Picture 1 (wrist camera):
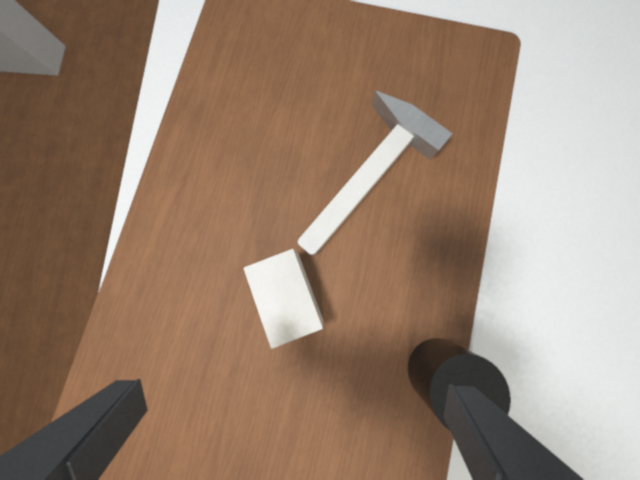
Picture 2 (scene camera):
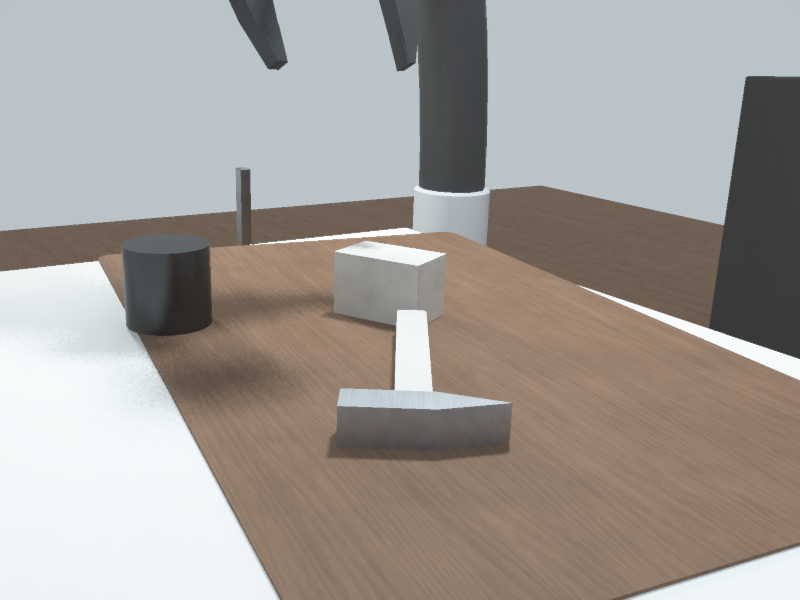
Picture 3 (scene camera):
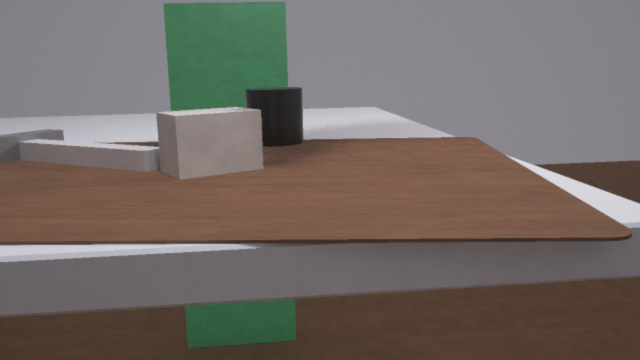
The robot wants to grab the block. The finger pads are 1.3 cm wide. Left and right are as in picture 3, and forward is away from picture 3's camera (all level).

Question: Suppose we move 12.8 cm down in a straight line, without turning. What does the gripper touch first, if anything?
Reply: Nothing
